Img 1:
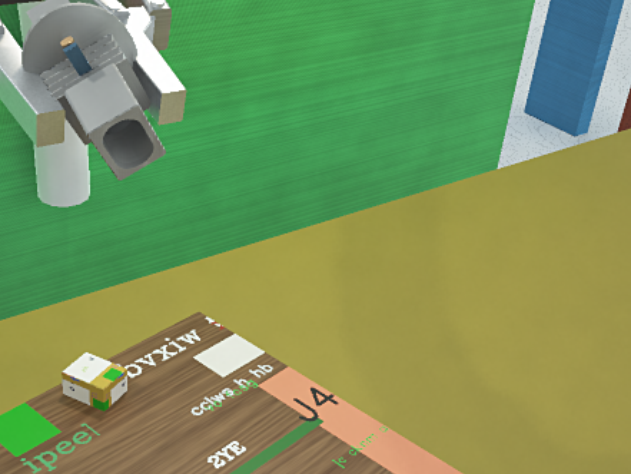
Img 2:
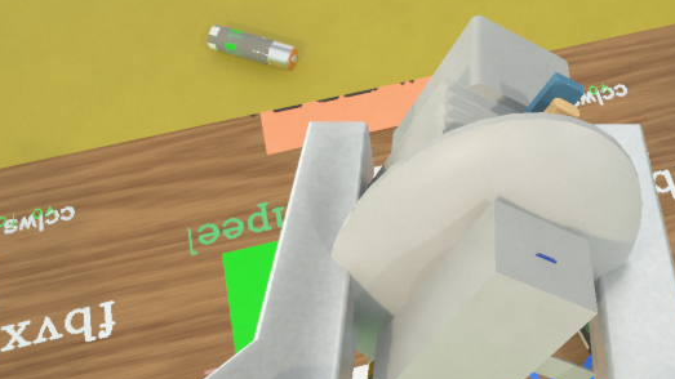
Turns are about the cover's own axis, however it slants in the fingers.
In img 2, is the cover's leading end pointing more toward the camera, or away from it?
Away
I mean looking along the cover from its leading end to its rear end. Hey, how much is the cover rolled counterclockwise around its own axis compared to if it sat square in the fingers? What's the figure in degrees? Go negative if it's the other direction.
+30.5
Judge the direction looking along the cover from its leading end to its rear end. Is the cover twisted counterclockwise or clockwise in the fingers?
Counterclockwise
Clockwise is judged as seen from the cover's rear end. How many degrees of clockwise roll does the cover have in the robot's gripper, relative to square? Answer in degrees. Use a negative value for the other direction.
+30.5
